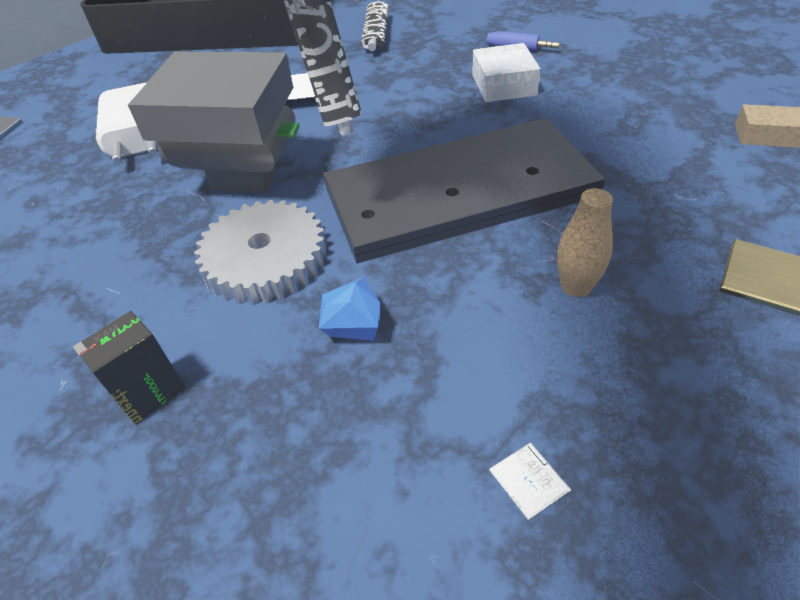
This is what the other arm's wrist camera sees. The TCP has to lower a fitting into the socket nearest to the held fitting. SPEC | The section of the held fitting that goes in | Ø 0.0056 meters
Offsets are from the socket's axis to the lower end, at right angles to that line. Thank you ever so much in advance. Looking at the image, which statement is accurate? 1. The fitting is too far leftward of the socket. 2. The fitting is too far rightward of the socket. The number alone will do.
1
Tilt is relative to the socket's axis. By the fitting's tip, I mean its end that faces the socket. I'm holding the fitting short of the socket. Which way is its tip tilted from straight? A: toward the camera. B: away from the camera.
A
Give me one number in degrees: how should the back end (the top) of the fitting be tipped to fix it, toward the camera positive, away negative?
+16°
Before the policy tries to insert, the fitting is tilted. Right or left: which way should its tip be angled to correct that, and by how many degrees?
Left, 8 degrees
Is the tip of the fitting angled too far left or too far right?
Too far right
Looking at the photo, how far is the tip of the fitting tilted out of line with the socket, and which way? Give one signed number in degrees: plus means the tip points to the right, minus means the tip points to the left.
8°
